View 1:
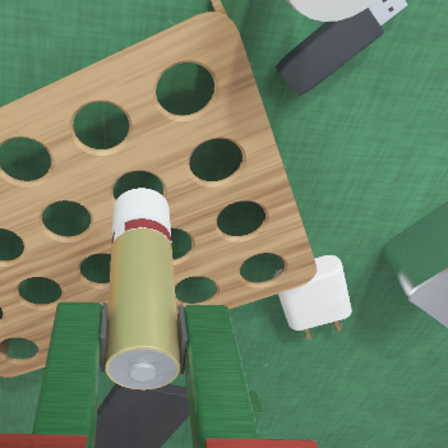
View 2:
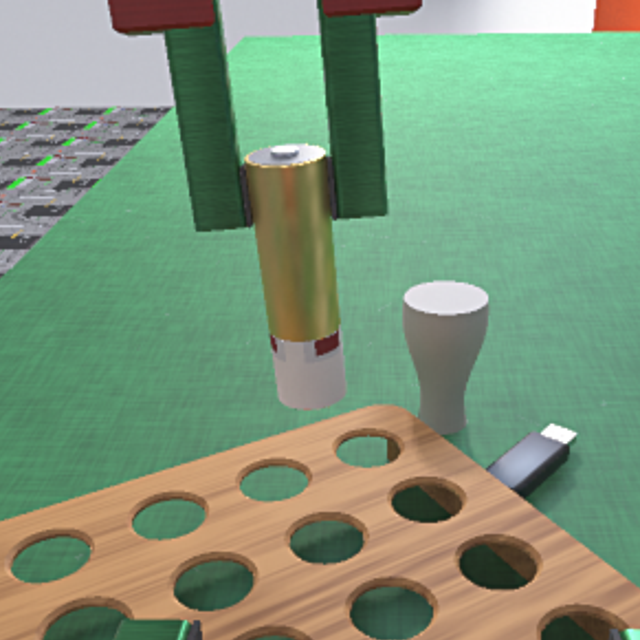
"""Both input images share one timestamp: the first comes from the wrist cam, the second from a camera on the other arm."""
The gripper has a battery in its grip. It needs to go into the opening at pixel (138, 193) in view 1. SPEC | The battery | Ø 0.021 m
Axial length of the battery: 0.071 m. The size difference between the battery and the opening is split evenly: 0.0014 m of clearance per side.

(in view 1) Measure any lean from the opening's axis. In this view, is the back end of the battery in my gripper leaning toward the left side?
Yes
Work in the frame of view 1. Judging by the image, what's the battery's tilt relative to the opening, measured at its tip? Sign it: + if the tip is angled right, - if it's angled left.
3°
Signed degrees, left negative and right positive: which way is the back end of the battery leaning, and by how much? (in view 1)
-3°
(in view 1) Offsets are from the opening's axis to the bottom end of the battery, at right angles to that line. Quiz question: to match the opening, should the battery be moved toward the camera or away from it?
Away from it
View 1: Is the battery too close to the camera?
Yes.
